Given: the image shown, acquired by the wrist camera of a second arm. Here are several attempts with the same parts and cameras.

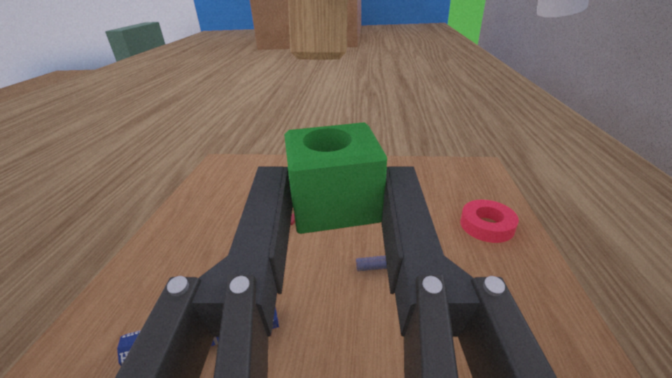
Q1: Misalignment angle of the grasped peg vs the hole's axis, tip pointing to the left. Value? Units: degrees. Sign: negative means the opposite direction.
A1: 2
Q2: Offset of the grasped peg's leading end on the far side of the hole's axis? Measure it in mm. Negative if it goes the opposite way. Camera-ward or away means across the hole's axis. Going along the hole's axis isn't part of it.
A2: 0.7
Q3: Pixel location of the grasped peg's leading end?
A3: [318, 59]
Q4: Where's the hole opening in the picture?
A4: [327, 139]
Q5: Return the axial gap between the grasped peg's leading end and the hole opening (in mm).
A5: 26.3

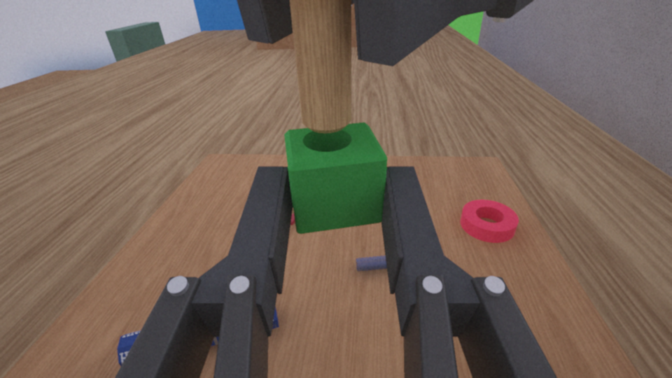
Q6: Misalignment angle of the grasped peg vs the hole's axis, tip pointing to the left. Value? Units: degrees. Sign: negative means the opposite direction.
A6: 0
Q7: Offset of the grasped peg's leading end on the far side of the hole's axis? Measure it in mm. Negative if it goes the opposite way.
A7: 0.1
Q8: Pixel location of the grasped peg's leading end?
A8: [326, 124]
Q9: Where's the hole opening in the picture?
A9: [327, 139]
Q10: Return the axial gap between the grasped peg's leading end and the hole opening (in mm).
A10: 5.5
